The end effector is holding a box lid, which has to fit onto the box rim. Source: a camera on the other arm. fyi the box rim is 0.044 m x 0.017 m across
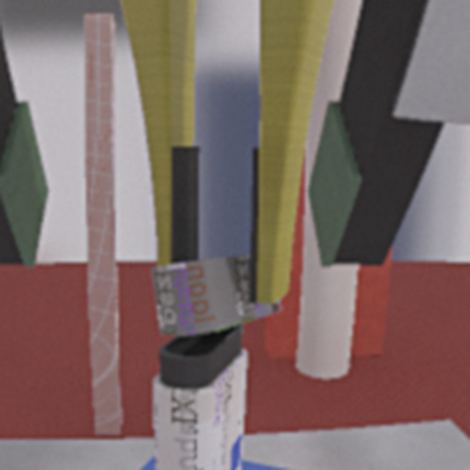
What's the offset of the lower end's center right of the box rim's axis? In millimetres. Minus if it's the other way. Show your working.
Lower end at (224, 321), box rim at (203, 336)
Gap along the axis ≈ 9.7 mm
Pushed straight on, it lands at (223, 351)
Its miss has a component of 20.7 px right
Scale that way ≈ 3.14 px/mm
Offset = 20.7 / 3.14 = 6.6 mm
Final answer: 6.6
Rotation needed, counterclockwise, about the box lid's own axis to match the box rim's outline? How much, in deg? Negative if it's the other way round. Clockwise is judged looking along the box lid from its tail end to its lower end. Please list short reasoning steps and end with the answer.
Across its lower end, its midline runs from (199, 323) to (252, 320)
Matched to the box rim, that would run from (194, 324) to (256, 318)
So it's rolled about 15° clockwise
Final answer: 15
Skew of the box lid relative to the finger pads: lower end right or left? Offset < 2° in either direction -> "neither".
Right
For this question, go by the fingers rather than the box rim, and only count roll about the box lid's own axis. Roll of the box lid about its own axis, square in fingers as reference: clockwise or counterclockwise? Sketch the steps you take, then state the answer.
Across its lower end, its midline runs from (199, 323) to (252, 320)
Square in the fingers, that would run from (195, 324) to (255, 319)
So it's rolled about 10° clockwise
Final answer: Clockwise
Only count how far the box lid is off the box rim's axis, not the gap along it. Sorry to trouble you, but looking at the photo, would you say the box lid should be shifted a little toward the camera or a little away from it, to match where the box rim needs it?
away
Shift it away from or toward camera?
Away
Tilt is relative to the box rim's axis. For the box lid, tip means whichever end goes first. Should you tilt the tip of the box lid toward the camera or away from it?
away
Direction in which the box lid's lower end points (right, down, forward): [0.15, 0.99, 0.08]
